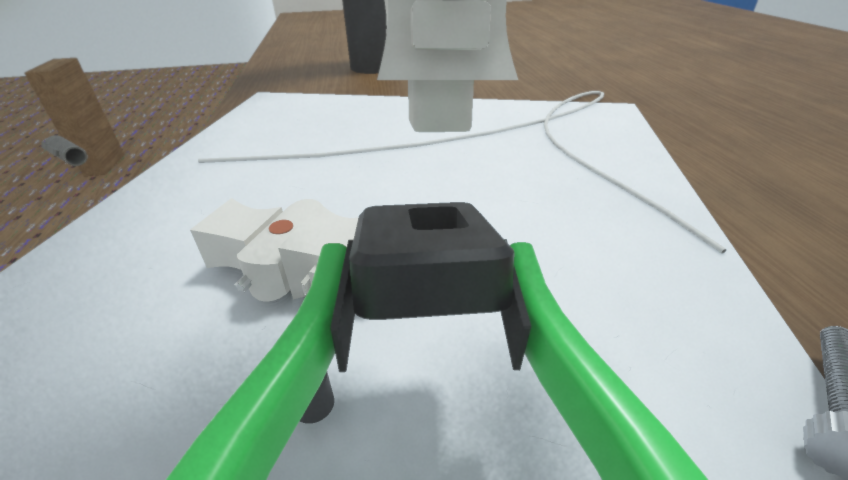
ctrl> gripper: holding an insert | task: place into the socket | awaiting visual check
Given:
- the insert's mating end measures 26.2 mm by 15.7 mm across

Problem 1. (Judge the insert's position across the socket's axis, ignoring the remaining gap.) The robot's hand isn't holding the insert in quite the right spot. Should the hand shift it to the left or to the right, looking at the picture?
It should shift it to the left.

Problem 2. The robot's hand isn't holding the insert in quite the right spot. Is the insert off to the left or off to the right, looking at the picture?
It's off to the right.

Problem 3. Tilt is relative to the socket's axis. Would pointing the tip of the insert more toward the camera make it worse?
No

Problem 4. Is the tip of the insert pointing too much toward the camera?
No

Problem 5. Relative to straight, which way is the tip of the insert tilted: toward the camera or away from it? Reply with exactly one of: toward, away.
away
